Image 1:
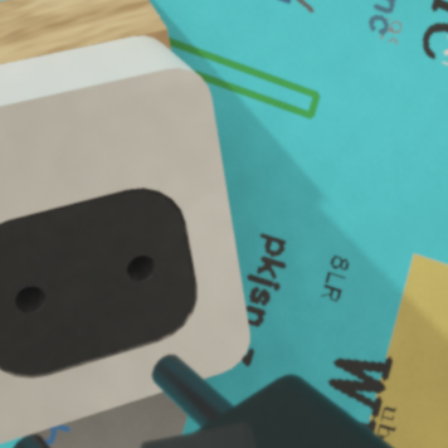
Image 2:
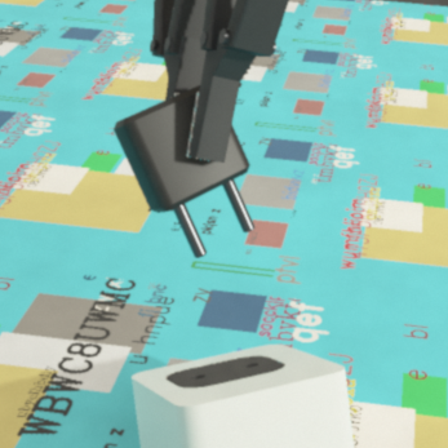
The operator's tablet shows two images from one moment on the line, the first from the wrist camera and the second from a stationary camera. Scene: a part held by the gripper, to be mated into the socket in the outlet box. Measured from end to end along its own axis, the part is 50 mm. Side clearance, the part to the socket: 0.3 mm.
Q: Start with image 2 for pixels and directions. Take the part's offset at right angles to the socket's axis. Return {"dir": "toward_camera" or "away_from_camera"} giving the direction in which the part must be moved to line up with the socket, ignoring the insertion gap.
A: {"dir": "away_from_camera"}

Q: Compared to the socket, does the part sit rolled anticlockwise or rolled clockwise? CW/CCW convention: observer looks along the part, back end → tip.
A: anticlockwise

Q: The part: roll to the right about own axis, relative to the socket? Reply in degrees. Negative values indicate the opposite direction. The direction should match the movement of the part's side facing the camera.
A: 3

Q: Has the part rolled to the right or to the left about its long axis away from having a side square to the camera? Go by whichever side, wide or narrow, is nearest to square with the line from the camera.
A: right

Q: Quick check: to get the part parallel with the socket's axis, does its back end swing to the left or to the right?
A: right

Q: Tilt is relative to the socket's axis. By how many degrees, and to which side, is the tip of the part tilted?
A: 17° to the right

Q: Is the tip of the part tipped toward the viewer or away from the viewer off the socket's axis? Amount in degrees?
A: away, 3°

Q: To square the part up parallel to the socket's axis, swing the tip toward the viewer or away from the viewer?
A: toward

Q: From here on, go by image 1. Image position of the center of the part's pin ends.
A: [98, 407]

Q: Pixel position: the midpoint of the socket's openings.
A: [86, 284]

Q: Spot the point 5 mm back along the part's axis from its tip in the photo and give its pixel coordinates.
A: [117, 428]

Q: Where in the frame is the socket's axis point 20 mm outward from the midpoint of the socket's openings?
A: [106, 344]

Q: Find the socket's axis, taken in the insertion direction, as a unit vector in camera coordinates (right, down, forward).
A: [-0.31, -0.26, 0.91]

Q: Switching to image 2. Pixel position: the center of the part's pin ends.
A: [225, 243]

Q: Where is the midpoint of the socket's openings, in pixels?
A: [225, 371]

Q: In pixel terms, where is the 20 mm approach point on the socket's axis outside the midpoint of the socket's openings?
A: [217, 312]

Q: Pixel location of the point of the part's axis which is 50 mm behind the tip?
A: [162, 103]

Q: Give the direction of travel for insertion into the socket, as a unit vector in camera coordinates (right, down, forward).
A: [0.12, 0.99, 0.06]

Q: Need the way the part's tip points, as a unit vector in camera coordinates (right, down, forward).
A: [0.40, 0.91, 0.13]

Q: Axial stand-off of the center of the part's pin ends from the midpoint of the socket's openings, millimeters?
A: 43.0 mm

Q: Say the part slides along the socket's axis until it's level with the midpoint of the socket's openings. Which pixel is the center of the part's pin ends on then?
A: [241, 371]

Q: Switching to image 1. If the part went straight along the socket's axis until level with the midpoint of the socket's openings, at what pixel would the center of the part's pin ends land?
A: [58, 258]

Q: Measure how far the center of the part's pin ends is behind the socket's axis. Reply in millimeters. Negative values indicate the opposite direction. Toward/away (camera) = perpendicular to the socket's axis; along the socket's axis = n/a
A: -6.3

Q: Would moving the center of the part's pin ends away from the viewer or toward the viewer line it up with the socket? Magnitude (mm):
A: away, 6.3 mm
